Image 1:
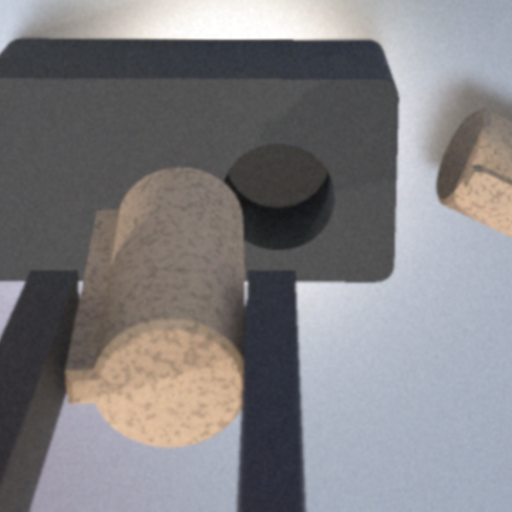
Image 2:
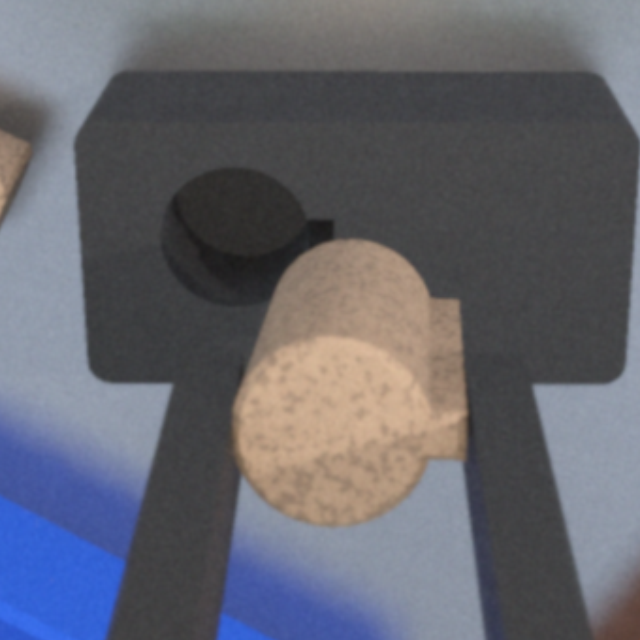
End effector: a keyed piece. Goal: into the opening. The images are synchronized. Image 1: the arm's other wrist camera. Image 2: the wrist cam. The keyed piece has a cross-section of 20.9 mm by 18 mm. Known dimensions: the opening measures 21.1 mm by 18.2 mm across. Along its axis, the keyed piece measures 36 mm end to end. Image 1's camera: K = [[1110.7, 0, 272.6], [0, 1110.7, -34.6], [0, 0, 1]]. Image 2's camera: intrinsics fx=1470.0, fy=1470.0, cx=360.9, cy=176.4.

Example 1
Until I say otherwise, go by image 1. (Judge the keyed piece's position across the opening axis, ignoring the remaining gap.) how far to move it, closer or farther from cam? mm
farther, 2.0 mm
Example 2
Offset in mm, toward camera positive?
2.0 mm
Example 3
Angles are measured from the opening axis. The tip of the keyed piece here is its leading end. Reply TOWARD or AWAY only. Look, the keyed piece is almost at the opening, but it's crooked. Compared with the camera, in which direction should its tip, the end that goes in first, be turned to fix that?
AWAY
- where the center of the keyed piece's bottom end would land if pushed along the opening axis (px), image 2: (352,263)
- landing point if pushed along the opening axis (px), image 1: (188,178)
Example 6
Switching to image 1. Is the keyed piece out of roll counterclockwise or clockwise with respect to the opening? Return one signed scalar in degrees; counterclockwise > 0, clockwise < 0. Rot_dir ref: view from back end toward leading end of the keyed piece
0
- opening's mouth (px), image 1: (278,197)
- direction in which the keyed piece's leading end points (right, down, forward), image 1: [-0.04, -0.33, 0.94]
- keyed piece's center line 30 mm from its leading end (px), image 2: (335,412)
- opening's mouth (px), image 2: (235,238)
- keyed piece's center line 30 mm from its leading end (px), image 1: (172,355)
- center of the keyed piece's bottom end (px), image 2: (352,315)
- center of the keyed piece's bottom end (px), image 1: (180,219)
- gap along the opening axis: 15.3 mm
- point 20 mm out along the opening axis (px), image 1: (278,255)
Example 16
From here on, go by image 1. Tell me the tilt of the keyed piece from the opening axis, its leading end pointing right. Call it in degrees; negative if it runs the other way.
-3
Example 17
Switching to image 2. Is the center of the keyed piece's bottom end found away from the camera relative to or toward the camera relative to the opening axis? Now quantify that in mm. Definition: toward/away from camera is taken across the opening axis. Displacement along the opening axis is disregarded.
away, 1.5 mm
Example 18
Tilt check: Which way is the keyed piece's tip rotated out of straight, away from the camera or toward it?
The tip is rotated 7° away from the camera.
